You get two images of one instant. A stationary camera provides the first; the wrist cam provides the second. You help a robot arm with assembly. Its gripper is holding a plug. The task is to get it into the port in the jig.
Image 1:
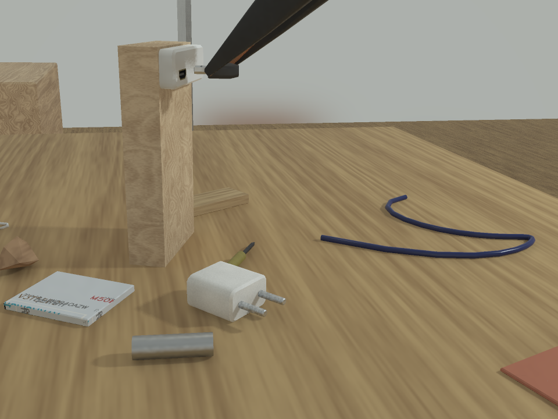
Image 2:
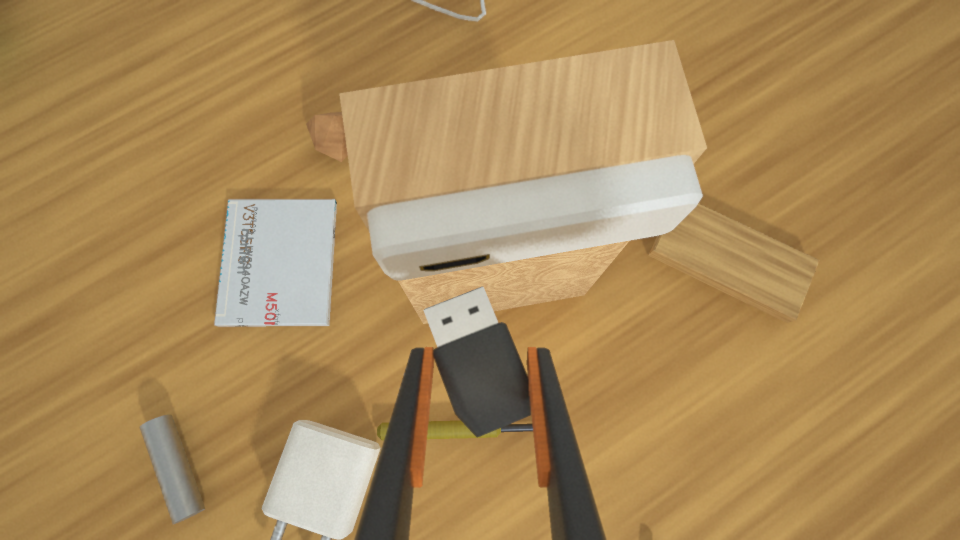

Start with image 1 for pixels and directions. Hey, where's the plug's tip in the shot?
(194, 69)

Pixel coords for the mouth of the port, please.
(182, 74)

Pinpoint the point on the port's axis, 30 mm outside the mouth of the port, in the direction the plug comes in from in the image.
(226, 76)

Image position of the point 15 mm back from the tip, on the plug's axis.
(217, 70)

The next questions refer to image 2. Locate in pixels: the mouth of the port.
(455, 263)

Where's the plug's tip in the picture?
(453, 299)

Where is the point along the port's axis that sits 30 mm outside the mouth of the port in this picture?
(478, 394)

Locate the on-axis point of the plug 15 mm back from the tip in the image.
(478, 363)

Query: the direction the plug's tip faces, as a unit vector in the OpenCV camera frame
[-0.37, -0.90, 0.23]

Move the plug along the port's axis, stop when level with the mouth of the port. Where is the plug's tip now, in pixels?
(447, 261)

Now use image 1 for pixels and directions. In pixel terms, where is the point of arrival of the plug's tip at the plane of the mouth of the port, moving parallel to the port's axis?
(181, 69)

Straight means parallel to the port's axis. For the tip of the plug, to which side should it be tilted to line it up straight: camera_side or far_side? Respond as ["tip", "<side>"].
["tip", "far_side"]

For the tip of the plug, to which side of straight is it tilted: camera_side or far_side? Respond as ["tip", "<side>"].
["tip", "camera_side"]

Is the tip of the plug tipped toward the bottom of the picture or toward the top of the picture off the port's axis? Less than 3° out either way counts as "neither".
neither

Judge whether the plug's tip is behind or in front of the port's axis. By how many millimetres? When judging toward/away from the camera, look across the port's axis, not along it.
2.0 mm in front

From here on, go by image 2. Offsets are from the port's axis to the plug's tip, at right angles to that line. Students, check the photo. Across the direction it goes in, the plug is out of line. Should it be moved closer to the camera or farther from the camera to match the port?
Farther
